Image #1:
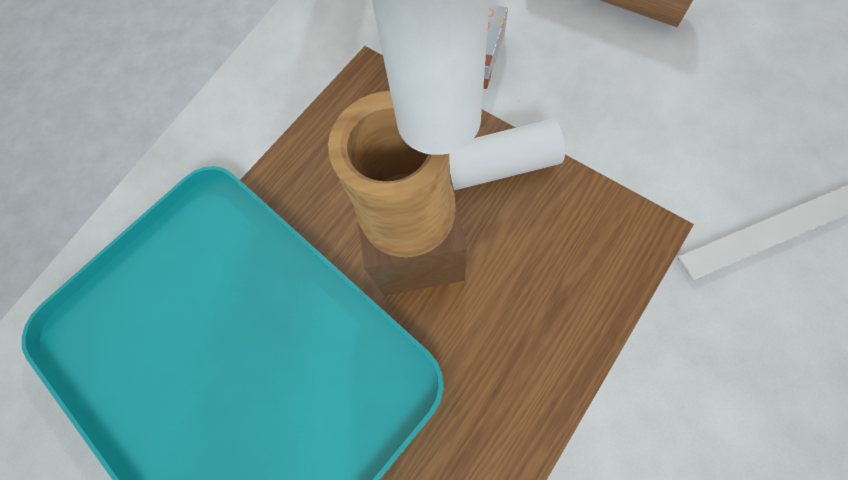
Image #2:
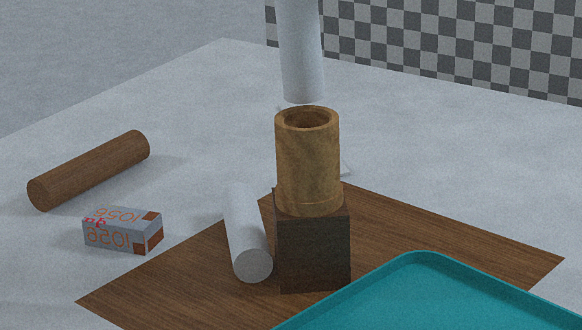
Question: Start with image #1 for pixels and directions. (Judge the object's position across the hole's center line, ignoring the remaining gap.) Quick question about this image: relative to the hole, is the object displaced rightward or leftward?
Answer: It's displaced rightward.

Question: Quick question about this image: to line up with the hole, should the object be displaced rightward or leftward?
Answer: It should be displaced leftward.

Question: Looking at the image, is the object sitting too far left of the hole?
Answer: No

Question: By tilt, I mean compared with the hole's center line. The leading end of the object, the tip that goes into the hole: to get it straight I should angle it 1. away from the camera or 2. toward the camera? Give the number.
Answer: 1

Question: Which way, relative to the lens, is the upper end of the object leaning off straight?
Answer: Away from the lens

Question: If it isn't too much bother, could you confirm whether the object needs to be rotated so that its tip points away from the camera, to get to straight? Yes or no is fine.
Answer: Yes
